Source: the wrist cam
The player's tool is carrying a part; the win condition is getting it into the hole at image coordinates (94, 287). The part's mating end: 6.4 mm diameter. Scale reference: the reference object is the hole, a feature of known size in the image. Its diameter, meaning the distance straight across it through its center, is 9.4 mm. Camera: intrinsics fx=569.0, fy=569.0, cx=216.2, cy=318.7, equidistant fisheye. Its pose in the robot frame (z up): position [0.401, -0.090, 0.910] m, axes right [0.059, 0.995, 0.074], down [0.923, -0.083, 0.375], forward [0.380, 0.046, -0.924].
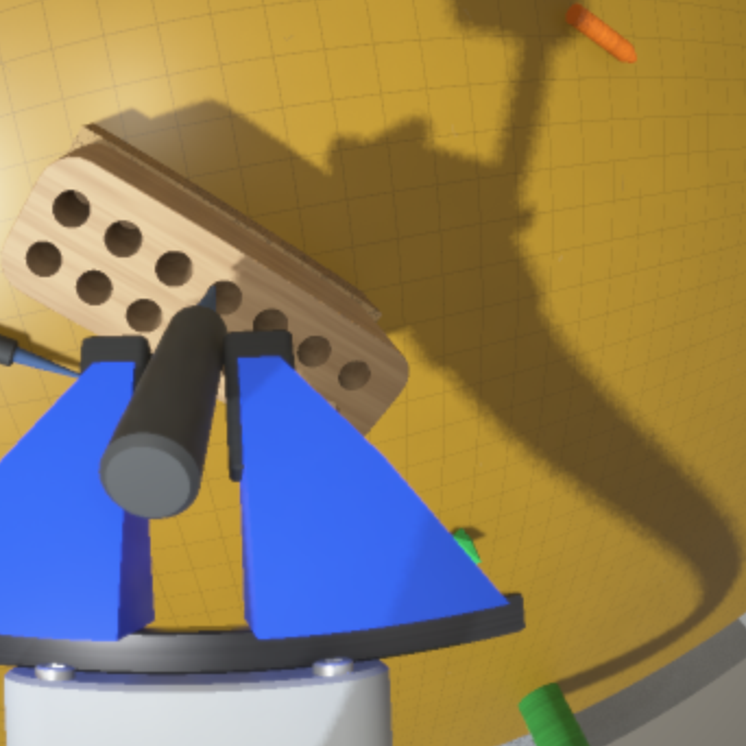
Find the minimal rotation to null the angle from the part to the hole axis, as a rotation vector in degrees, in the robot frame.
[-9, 5, 0]
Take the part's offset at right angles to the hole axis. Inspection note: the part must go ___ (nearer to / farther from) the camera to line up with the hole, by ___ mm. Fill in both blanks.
Farther from, 6.3 mm
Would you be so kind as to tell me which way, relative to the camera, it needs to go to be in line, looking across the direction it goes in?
Away from the camera
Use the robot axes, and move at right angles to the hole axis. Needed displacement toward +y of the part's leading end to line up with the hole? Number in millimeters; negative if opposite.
-28.9
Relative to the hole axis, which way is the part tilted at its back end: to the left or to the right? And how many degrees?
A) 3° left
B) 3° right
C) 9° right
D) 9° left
D
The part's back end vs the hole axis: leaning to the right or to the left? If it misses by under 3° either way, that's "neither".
Left
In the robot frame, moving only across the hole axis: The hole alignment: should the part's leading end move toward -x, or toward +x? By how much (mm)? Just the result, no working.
+x, 0.7 mm
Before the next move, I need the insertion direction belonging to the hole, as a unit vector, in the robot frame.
[0.00, 0.00, -1.00]
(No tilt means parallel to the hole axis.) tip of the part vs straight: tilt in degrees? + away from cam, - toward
+3°
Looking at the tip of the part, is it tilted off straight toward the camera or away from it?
Away
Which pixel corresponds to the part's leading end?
[213, 288]
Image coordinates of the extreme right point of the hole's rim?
[112, 289]
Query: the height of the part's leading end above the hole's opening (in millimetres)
9.7 mm
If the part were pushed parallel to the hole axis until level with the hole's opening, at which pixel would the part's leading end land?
[210, 275]
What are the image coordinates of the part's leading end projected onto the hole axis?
[88, 301]
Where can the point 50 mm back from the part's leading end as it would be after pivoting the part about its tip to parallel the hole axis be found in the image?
[236, 397]
